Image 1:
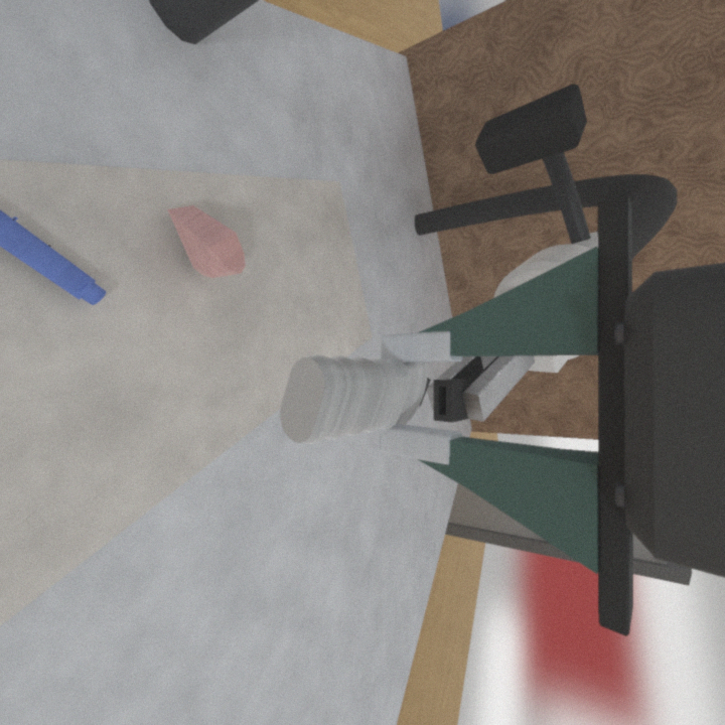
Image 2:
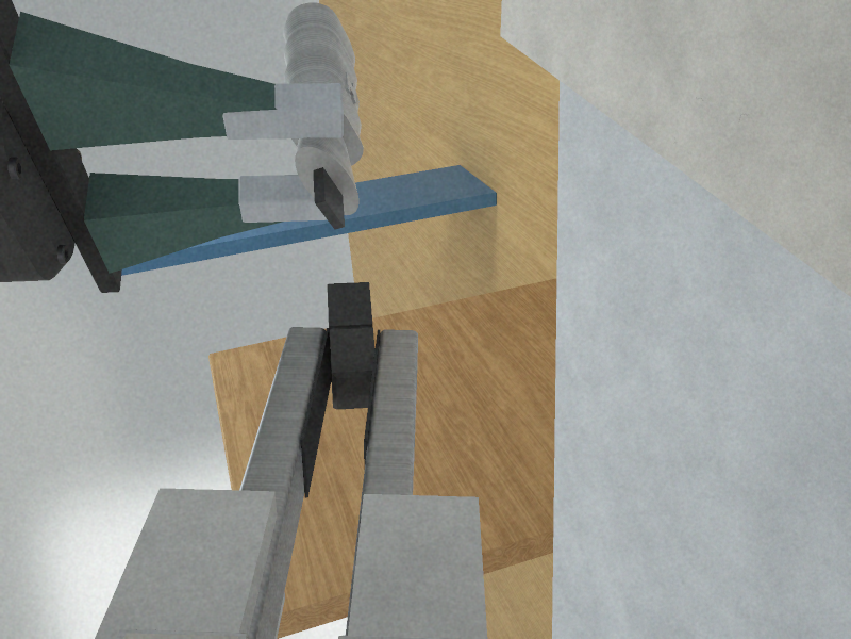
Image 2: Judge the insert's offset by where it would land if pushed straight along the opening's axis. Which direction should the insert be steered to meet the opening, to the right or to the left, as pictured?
It should be steered to the right.
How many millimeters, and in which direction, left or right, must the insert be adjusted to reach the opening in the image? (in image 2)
3.0 mm, right
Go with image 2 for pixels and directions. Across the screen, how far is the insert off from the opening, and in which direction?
3.0 mm to the left
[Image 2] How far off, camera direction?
5.5 mm too close to the camera.
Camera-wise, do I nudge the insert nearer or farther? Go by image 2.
farther
